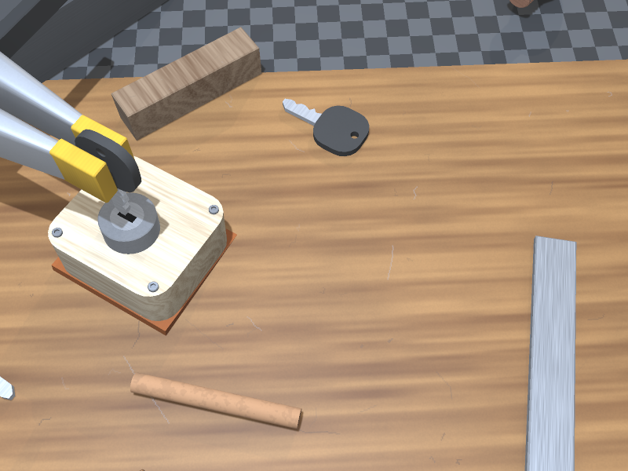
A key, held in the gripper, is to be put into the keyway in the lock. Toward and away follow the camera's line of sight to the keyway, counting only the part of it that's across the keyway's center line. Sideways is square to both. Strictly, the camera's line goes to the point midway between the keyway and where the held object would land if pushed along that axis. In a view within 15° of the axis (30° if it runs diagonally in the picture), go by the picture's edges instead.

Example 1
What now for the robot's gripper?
It's lined up and straight, so slide it straight in.
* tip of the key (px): [125, 211]
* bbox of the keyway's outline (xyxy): [116, 209, 137, 223]
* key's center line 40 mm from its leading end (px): [103, 147]
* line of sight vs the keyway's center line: 34°
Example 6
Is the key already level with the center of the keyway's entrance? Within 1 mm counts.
no
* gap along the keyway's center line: 3.1 mm
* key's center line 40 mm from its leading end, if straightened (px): [103, 148]
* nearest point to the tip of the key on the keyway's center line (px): [125, 211]
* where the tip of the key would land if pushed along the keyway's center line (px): [126, 215]
